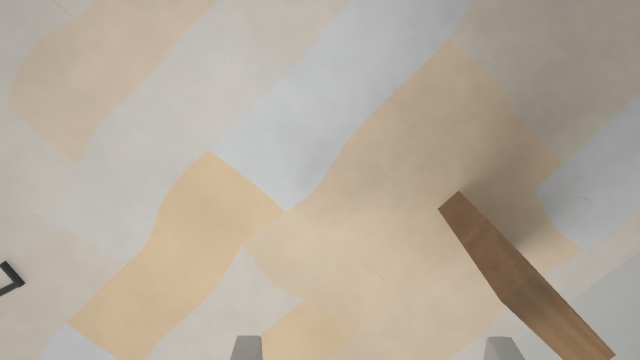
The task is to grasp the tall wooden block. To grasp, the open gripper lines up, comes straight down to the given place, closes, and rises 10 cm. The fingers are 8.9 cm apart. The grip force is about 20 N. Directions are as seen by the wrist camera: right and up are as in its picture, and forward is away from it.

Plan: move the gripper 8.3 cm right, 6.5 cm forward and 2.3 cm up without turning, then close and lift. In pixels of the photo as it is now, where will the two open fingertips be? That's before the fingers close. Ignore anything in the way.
[423, 260] and [579, 261]

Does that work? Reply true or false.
true
